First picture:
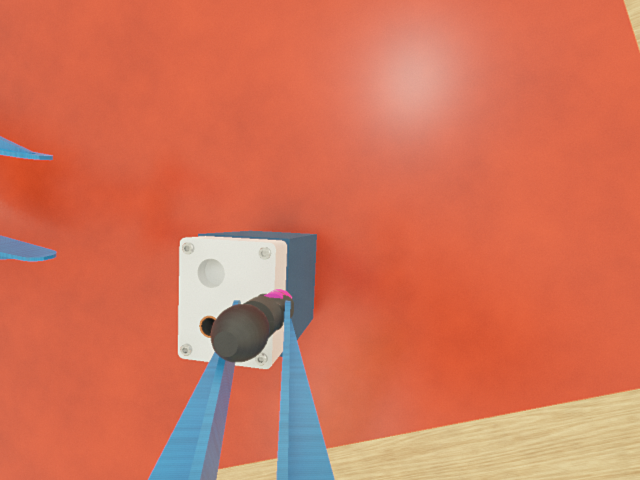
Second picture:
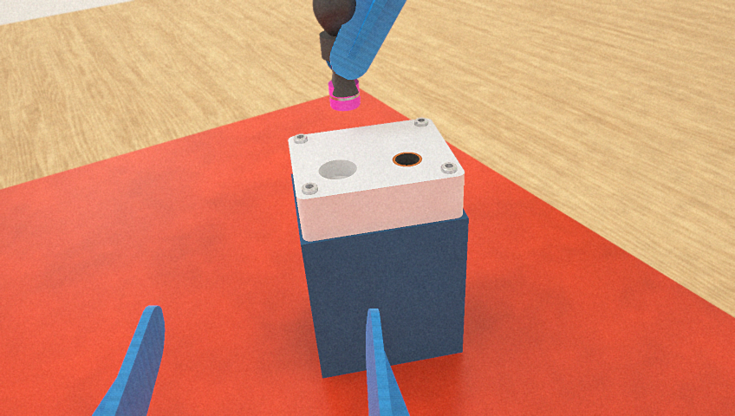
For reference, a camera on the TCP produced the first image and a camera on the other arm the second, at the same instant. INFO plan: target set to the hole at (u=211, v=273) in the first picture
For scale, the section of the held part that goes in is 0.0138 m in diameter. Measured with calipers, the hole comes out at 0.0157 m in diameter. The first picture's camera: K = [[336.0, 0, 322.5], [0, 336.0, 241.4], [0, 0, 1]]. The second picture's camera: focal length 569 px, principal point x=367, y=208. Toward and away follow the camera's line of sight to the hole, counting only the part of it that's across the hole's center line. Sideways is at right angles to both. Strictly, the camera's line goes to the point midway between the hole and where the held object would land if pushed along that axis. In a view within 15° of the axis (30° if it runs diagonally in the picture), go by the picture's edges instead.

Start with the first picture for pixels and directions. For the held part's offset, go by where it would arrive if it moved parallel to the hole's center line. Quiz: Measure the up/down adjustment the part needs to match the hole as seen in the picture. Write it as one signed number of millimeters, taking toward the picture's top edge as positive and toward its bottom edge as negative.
+28.0 mm

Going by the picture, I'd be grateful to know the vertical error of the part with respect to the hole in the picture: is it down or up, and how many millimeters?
Down, 28.0 mm

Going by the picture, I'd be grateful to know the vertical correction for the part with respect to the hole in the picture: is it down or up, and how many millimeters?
Up, 28.0 mm

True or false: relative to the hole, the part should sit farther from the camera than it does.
True
